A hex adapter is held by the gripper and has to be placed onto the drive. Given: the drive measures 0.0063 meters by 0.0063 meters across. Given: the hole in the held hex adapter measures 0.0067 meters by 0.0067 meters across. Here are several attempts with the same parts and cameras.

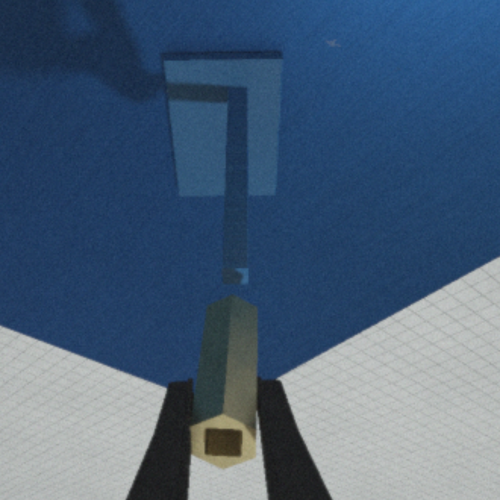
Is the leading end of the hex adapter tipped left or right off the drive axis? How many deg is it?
Right, 2°
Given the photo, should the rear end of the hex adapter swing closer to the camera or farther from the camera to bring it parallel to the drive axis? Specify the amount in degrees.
Farther, 21°
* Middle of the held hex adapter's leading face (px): [232, 317]
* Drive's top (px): [235, 276]
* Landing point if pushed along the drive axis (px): [232, 283]
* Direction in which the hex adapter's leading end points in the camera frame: [0.07, -0.45, 0.89]
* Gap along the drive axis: 10.0 mm

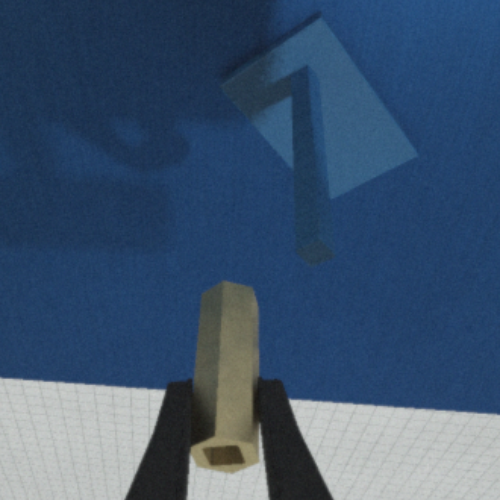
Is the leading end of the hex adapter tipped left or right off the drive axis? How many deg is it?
Left, 2°
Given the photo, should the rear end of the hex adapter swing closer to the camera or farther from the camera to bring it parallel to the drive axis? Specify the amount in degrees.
Farther, 3°
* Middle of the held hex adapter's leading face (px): [230, 299]
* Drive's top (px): [315, 253]
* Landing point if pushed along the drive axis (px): [230, 292]
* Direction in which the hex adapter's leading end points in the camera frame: [0.05, -0.65, 0.76]
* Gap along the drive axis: 2.2 mm

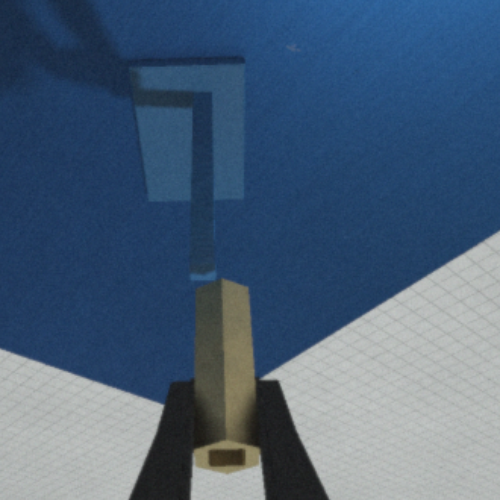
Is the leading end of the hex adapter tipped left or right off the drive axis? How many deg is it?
0°
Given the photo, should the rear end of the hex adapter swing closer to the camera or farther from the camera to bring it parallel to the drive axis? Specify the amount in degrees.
Farther, 3°
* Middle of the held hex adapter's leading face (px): [222, 297]
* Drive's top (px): [202, 272]
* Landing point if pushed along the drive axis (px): [221, 257]
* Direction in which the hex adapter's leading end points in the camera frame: [-0.01, -0.69, 0.73]
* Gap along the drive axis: 11.7 mm
